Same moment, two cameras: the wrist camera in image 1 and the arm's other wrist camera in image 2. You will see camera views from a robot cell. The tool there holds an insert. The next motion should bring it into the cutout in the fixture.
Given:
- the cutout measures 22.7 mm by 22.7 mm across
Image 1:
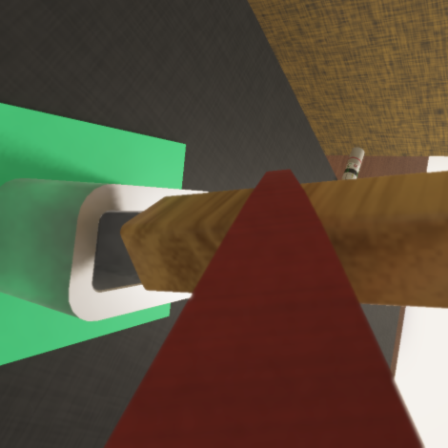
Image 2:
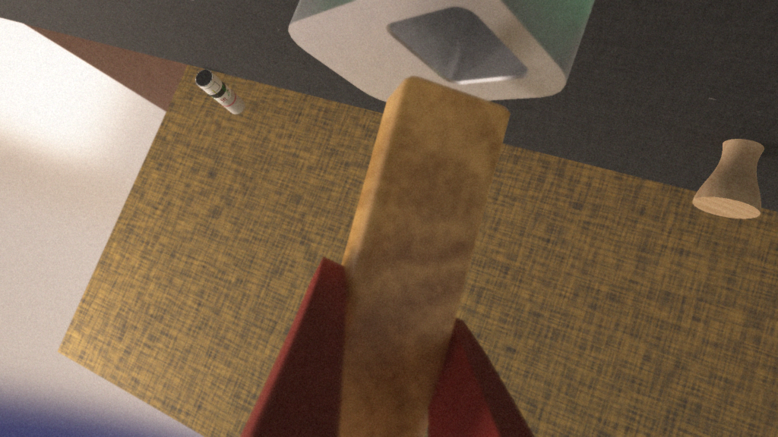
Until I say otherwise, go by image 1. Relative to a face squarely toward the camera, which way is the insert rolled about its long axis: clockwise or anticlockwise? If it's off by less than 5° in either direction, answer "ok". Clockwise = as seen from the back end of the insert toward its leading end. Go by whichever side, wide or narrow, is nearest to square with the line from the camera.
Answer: anticlockwise
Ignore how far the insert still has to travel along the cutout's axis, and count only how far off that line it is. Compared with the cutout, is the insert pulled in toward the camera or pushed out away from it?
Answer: Pushed out
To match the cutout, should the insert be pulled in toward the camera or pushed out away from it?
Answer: Pulled in
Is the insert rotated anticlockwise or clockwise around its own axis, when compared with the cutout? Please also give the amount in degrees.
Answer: 29° anticlockwise
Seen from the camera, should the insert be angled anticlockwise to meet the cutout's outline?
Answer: No
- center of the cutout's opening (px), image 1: [129, 249]
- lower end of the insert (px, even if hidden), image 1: [156, 241]
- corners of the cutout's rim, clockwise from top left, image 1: [101, 212], [160, 212], [153, 281], [92, 292]
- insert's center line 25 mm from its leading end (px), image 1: [222, 240]
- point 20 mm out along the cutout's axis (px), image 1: [176, 257]
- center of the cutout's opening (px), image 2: [456, 51]
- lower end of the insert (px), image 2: [445, 103]
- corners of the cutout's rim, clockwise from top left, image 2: [382, 26], [464, 5], [532, 75], [450, 83]
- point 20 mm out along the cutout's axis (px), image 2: [422, 139]
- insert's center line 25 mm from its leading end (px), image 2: [413, 219]
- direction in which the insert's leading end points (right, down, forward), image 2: [0.26, -0.96, 0.04]
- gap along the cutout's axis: 10.0 mm
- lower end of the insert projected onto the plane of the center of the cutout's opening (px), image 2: [461, 60]
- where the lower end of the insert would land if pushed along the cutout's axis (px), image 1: [133, 237]
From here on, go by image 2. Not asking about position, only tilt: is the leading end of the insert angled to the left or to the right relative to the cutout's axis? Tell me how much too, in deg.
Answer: 5° left
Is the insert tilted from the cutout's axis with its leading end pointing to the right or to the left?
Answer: left
